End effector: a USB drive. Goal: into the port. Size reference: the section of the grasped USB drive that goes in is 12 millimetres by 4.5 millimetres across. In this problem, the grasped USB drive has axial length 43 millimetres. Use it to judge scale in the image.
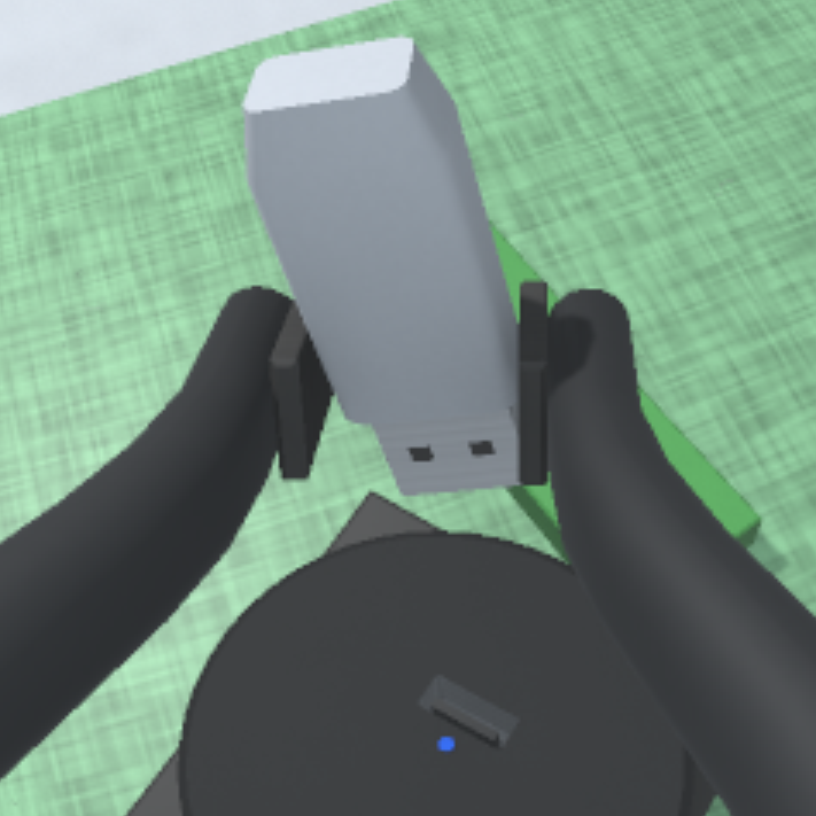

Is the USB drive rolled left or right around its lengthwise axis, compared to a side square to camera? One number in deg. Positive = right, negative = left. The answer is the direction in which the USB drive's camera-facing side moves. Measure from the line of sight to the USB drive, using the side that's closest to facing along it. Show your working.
Across its leading end, its midline runs from (403, 478) to (534, 466)
Square to the camera, that would run from (404, 494) to (531, 450)
So it's rolled about 19° left
=> -19
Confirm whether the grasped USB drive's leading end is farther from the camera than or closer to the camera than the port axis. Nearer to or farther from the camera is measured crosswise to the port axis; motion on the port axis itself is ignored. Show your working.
Leading end at (468, 473), port at (468, 712)
Gap along the axis ≈ 66.2 mm
Pushed straight in, it lands at (490, 682)
Its miss has a component of 26.5 px farther from the camera
Scale that way ≈ 7.05 px/mm
Offset = 26.5 / 7.05 = 3.8 mm
=> farther
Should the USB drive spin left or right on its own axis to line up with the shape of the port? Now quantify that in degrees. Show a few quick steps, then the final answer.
Across its leading end, its midline runs from (403, 478) to (534, 466)
Matched to the port, that would run from (415, 453) to (524, 493)
So it's rolled about 30° right
=> left, 30°
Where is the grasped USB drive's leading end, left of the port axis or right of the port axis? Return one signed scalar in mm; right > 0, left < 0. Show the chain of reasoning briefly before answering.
Leading end at (468, 473), port at (468, 712)
Gap along the axis ≈ 66.2 mm
Pushed straight in, it lands at (490, 682)
Its miss has a component of 26.5 px right
Scale that way ≈ 7.65 px/mm
Offset = 26.5 / 7.65 = 3.5 mm
=> 3.5
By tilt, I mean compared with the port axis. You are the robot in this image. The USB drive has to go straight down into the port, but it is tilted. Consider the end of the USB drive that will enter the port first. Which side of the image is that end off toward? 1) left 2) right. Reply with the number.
2
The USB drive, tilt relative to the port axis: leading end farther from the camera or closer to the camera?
closer
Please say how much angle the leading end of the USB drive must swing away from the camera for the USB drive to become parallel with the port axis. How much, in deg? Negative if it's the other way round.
16
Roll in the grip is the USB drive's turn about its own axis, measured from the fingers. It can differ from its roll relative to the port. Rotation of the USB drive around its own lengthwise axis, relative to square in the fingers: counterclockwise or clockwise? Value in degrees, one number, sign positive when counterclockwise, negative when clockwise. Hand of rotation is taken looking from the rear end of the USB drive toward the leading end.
-1
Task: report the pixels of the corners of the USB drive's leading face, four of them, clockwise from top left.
(405, 460), (535, 447), (534, 485), (401, 498)
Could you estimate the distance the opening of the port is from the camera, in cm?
18.2 cm
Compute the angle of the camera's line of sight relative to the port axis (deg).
16°
